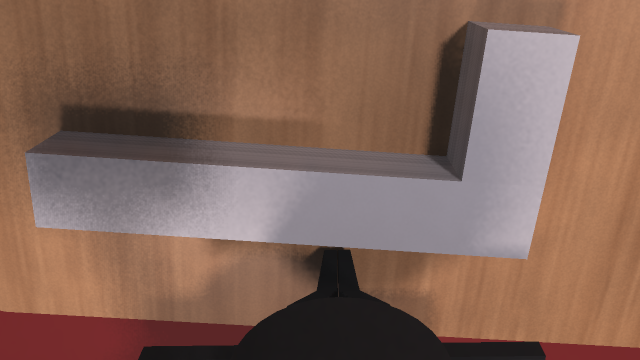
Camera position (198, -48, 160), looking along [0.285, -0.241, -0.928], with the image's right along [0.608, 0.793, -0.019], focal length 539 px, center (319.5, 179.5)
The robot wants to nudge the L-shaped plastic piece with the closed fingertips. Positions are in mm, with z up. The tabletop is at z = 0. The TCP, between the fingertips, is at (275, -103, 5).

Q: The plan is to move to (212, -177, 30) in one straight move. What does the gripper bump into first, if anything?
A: Nothing

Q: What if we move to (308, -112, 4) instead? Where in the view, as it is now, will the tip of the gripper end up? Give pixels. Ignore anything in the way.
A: (372, 346)

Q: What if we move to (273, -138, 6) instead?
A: (252, 320)
